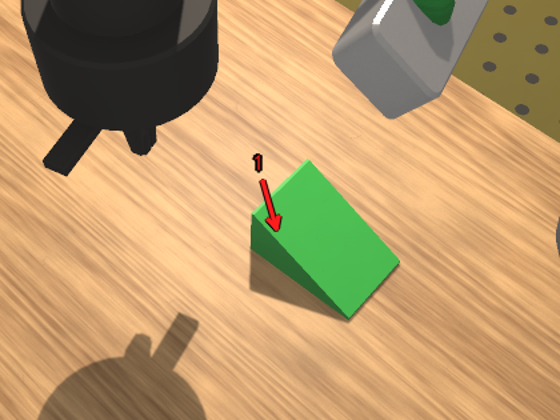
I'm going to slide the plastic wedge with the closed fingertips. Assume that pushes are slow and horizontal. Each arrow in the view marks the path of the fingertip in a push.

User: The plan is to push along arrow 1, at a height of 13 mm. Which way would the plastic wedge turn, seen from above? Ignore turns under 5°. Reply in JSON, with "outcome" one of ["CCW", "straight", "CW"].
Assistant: {"outcome": "CCW"}
